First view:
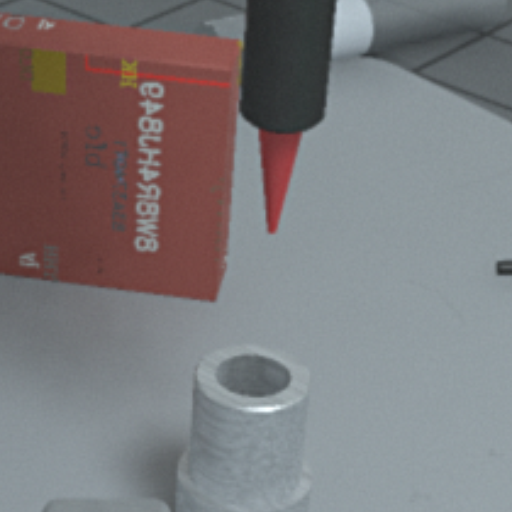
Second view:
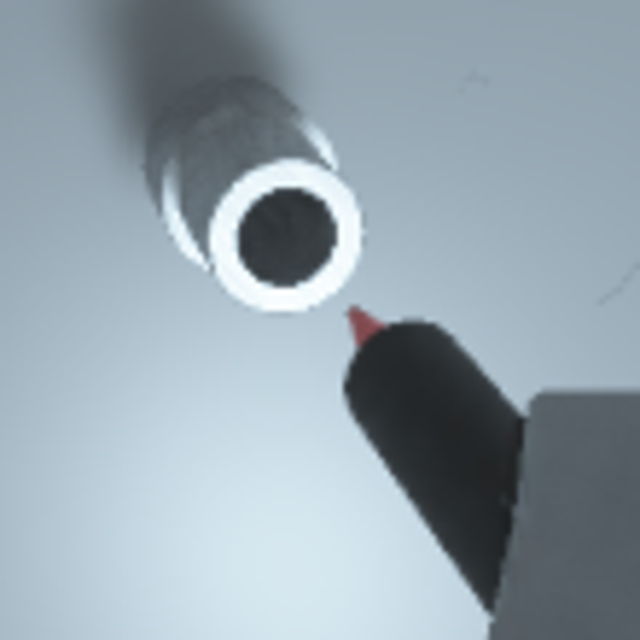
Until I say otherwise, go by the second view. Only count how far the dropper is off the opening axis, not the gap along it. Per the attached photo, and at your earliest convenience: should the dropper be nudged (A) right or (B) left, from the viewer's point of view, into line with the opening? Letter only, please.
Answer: B
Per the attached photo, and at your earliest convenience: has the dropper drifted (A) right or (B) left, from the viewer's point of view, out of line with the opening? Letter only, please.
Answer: A
